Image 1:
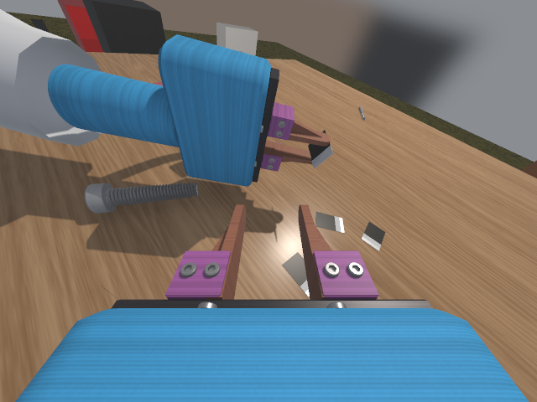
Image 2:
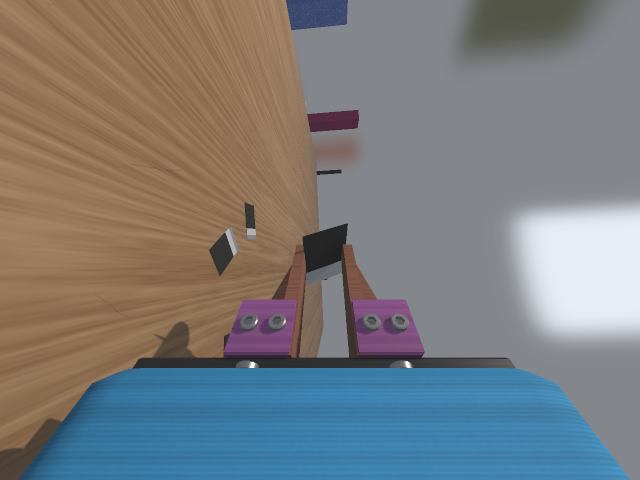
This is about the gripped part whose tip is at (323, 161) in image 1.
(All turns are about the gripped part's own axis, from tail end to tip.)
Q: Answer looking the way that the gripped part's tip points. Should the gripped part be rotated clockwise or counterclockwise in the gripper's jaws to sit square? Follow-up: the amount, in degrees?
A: clockwise, 25.2°

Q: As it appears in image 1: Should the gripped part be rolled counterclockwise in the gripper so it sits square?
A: yes
